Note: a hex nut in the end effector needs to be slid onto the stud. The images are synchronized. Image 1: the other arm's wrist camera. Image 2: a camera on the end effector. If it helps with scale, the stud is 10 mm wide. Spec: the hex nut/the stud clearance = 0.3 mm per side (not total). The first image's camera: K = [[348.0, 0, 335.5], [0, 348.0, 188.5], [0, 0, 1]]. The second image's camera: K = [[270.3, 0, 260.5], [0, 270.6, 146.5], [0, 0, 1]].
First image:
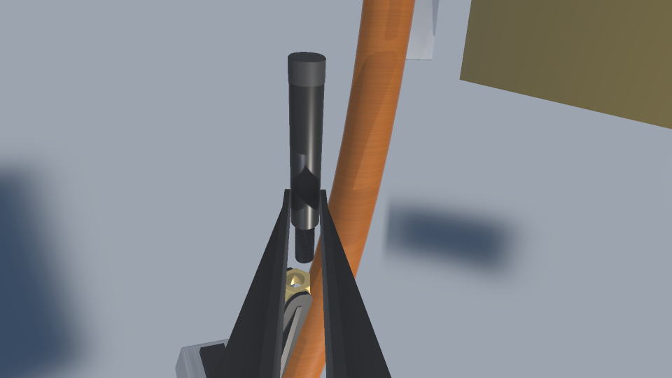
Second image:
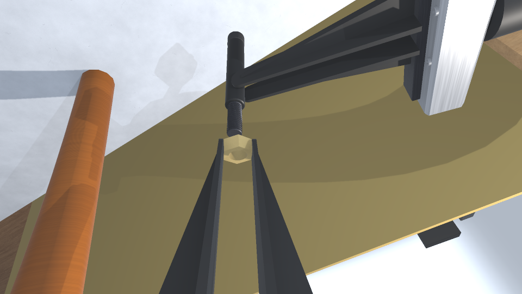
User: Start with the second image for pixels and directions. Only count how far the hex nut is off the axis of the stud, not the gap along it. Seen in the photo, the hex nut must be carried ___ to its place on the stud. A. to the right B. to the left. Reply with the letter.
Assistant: B

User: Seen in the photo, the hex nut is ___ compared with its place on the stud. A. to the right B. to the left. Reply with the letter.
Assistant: A

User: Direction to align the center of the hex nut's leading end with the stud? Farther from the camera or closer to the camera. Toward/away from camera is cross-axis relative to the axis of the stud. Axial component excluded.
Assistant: farther
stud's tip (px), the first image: (304, 257)
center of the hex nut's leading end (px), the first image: (294, 279)
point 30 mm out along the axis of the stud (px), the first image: (304, 295)
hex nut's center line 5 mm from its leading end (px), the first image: (295, 286)
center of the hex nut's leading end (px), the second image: (237, 143)
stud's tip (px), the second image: (234, 134)
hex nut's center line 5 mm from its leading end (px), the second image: (237, 150)
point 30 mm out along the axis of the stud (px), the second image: (233, 176)
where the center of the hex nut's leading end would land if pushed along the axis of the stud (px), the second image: (237, 127)
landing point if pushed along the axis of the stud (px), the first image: (294, 263)

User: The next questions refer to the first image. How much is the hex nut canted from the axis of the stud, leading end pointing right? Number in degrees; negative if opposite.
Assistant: -1

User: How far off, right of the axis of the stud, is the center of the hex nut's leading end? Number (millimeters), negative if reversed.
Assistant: -5

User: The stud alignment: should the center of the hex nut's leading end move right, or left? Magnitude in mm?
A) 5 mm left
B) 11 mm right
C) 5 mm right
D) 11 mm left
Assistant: C
